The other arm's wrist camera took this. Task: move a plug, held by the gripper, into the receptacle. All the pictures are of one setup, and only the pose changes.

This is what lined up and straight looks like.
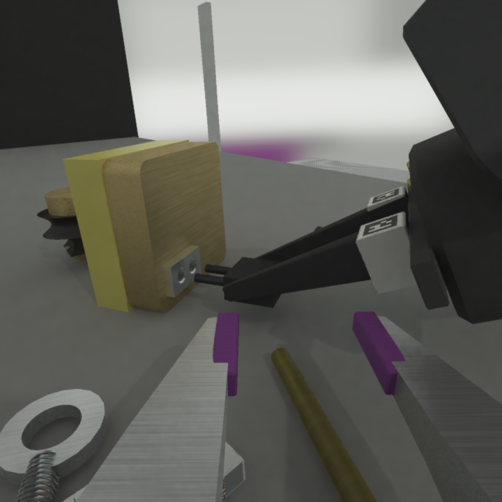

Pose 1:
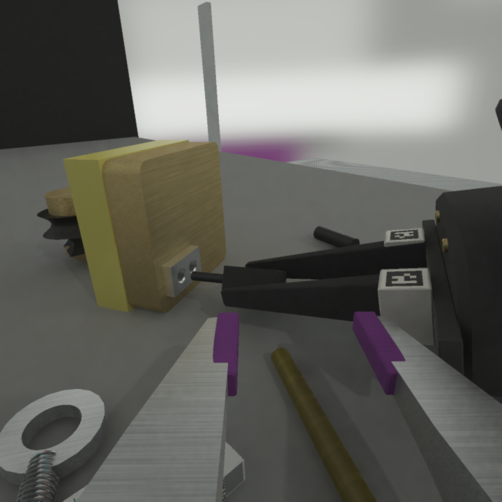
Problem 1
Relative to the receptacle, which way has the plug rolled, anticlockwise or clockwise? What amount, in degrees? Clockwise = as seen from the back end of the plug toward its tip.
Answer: 28 deg clockwise
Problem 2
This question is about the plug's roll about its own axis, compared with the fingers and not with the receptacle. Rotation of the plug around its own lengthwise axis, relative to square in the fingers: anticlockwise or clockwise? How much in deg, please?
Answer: 28 deg clockwise
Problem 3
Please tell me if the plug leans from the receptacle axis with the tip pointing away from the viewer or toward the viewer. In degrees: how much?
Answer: 2 deg toward
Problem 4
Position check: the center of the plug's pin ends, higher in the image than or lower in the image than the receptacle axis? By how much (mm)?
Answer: 2 mm lower

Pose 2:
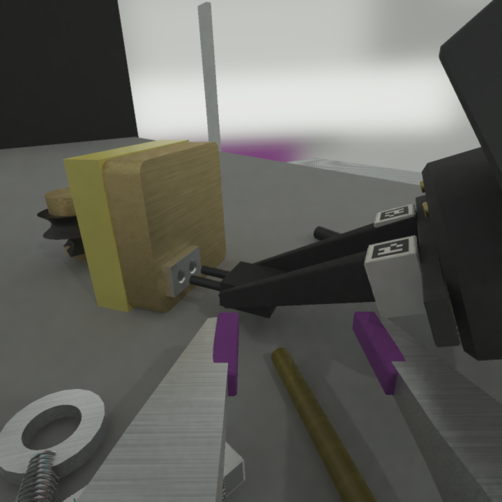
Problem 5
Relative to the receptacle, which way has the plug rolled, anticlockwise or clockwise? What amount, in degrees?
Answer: 0 deg
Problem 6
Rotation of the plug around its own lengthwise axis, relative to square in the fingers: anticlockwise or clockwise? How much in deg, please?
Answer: 0 deg
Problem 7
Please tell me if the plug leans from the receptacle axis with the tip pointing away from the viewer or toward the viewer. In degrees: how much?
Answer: 2 deg toward
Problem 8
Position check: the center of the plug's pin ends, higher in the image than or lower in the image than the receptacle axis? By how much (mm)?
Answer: 1 mm lower

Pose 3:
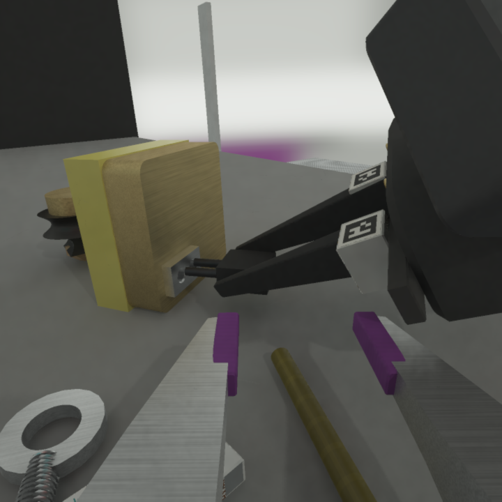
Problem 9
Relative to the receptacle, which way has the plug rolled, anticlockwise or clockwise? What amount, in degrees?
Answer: 1 deg clockwise
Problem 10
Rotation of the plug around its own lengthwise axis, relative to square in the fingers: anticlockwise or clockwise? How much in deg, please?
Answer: 14 deg clockwise
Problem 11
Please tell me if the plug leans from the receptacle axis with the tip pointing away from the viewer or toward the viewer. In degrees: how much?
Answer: 6 deg toward
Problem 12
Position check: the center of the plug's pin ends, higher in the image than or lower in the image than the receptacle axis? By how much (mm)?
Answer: 2 mm higher

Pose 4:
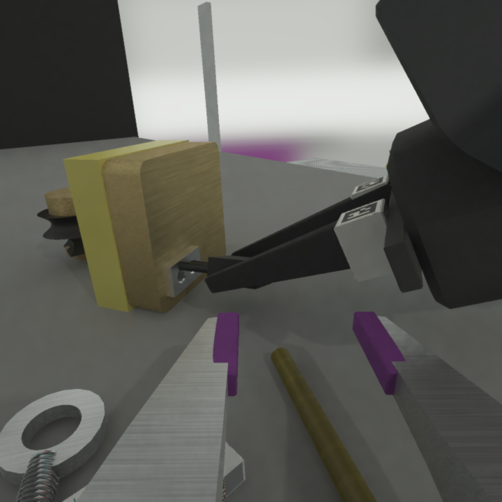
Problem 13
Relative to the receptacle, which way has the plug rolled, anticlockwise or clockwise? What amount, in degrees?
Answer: 21 deg clockwise
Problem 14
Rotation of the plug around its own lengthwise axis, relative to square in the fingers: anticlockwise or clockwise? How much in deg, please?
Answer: 21 deg clockwise
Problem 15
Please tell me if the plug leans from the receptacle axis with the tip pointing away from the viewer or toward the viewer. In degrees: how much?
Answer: 0 deg
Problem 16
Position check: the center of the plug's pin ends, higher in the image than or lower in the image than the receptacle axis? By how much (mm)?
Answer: 3 mm higher

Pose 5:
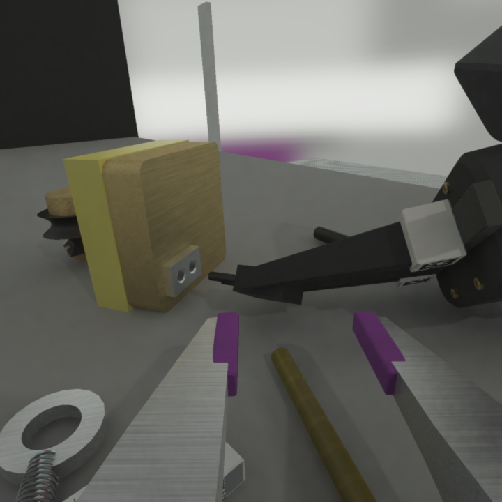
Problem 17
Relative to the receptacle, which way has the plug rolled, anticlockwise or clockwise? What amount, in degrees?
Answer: 36 deg clockwise
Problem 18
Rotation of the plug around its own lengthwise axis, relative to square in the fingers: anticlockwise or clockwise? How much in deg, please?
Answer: 0 deg
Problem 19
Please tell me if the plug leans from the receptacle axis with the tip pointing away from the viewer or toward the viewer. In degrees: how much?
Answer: 10 deg away
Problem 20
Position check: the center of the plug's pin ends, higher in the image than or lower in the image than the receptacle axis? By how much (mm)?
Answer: 2 mm lower

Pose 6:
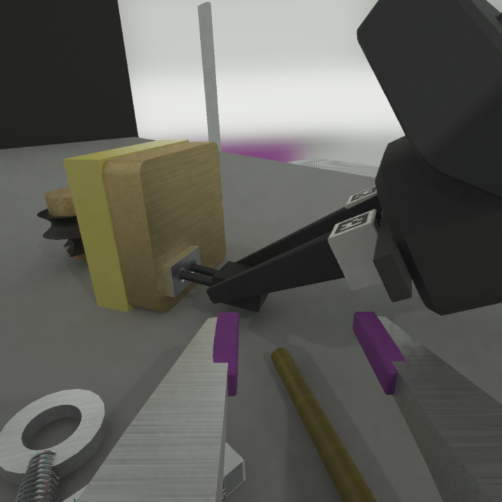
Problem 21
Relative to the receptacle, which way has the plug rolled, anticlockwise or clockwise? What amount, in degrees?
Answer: 7 deg clockwise
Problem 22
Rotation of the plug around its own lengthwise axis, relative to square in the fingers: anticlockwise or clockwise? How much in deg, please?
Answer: 8 deg clockwise
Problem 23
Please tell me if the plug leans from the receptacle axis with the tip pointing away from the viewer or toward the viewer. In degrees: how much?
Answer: 9 deg toward

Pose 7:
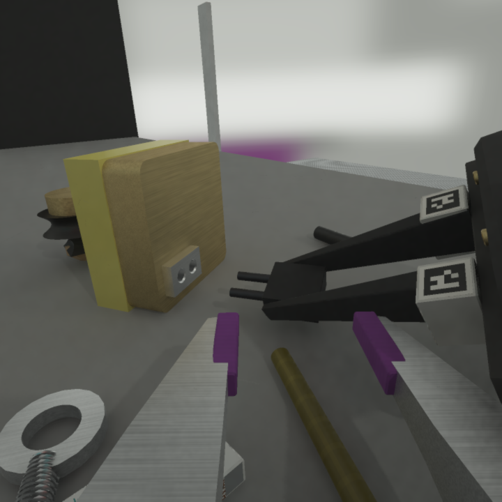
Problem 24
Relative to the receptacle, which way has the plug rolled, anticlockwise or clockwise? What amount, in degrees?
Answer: 18 deg anticlockwise
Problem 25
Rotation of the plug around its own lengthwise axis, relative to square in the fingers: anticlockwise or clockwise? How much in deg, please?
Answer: 0 deg
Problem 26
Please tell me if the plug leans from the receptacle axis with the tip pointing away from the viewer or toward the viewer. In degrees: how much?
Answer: 1 deg toward
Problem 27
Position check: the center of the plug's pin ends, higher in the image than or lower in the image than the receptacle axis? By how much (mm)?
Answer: 3 mm lower
